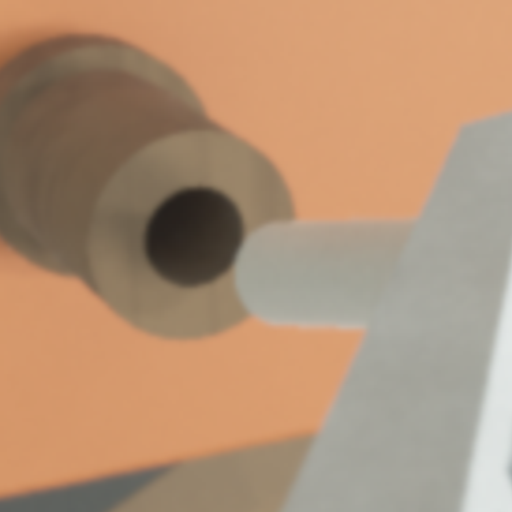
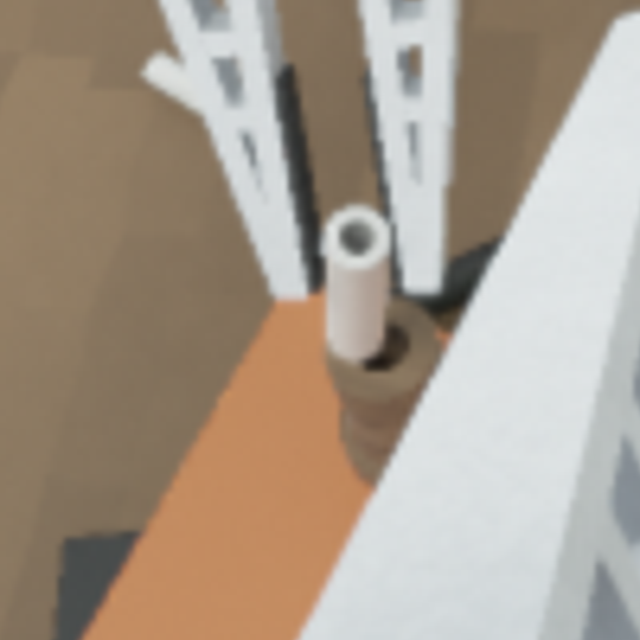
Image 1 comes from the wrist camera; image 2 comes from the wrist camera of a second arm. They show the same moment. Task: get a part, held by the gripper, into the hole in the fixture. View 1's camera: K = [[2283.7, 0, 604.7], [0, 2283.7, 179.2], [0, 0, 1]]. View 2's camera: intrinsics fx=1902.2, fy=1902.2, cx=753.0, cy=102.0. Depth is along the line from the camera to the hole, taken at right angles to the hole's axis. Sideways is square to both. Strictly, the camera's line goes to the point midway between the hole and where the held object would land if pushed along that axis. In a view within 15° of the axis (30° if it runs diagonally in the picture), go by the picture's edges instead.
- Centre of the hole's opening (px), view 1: [194, 236]
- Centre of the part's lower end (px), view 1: [281, 273]
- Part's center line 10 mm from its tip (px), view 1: [347, 273]
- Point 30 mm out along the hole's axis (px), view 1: [345, 352]
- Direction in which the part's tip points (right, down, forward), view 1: [-0.58, 0.03, 0.82]
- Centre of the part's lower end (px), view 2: [355, 333]
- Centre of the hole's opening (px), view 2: [381, 347]
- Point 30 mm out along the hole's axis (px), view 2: [347, 243]
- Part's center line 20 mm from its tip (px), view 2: [356, 294]
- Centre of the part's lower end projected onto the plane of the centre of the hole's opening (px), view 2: [366, 364]
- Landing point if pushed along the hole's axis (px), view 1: [236, 239]

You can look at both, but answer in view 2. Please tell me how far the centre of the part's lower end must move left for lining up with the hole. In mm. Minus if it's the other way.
-3

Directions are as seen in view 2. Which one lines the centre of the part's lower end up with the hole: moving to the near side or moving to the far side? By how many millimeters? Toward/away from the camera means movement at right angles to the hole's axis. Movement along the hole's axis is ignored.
Far side, 2 mm

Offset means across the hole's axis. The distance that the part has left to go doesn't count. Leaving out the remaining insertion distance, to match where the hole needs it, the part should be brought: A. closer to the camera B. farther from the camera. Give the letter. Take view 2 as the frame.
B

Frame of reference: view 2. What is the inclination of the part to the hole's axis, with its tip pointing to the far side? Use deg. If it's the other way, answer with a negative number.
15

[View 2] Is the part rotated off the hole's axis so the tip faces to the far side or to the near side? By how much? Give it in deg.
Far side, 15°

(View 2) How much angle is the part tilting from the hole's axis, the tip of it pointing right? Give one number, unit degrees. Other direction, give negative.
-5

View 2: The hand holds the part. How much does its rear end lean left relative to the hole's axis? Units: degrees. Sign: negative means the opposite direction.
-5

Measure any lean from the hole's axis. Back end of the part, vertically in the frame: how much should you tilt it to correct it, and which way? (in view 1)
14°, down

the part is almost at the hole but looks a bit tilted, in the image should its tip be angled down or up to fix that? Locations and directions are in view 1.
its tip should be angled up.
